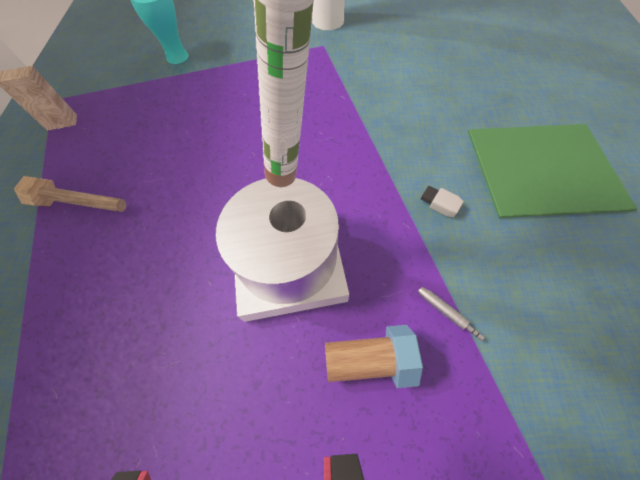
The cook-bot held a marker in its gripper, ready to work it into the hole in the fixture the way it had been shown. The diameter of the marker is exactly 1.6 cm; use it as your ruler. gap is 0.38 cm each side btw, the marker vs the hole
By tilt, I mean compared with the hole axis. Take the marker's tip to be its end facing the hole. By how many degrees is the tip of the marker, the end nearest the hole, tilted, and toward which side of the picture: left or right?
8° to the left

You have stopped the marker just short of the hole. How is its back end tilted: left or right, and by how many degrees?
Right, 8°

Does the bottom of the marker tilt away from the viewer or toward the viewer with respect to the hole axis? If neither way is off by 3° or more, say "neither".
away

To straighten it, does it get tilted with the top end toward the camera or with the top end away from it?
Top away

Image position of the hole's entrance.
(287, 215)

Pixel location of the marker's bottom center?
(280, 175)

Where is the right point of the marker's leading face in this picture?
(293, 173)

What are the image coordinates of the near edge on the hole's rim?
(291, 231)

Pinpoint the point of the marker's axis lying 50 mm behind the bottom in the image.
(282, 97)

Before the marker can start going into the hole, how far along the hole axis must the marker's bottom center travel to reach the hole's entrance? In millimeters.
39 mm

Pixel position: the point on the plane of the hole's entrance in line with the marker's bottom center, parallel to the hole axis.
(289, 214)

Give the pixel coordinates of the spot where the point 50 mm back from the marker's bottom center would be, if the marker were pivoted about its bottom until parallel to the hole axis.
(261, 88)

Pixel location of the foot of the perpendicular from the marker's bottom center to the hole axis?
(278, 176)
